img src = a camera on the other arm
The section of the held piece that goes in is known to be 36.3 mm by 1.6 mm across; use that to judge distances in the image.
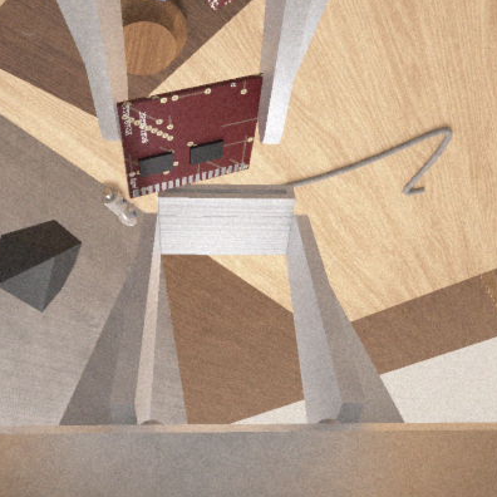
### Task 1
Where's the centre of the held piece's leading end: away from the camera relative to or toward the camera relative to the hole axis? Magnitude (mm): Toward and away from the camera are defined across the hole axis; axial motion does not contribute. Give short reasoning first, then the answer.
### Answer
Leading end at (190, 181), hole at (226, 191)
Gap along the axis ≈ 6.2 mm
Pushed straight in, it lands at (190, 198)
Its miss has a component of 8.2 px toward the camera
Scale that way ≈ 2.05 px/mm
Offset = 8.2 / 2.05 = 4.0 mm
Answer: toward, 4.0 mm
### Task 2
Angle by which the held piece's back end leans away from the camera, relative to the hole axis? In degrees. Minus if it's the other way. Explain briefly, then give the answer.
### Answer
If it were straight, the held piece would be seen about 53° from end-on
It's seen about 37° from end-on
Its back end leans 53 - 37 = 16° toward the camera, so its leading end points away from the camera
Answer: -16
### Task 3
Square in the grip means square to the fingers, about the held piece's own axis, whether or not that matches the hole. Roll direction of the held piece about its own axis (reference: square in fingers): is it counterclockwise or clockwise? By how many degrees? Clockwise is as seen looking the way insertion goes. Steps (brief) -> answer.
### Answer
Across its leading end, its midline runs from (129, 197) to (247, 167)
Square in the fingers, that would run from (127, 180) to (251, 183)
So it's rolled about 19° counterclockwise
Answer: counterclockwise, 19°
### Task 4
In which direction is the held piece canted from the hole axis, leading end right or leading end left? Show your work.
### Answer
Leading end at (190, 181)
30 mm back along its center line: (192, 108)
If it were straight, that would be at (190, 87)
The difference has a component of 3.8 px right
At about 4.02 px/mm, that's 3.8 / 4.02 = 0.9 mm
Its back end leans asin(0.9 / 30) = 2° that way, so its leading end points left
Answer: left
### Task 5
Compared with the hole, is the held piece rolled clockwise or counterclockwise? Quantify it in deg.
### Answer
counterclockwise, 20°
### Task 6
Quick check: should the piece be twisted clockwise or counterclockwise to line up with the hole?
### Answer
clockwise
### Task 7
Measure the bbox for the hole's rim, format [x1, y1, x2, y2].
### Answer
[166, 188, 286, 193]
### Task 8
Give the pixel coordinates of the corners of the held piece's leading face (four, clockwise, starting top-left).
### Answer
(128, 194), (246, 165), (248, 169), (130, 199)
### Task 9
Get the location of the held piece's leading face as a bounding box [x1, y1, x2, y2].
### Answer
[128, 165, 248, 199]
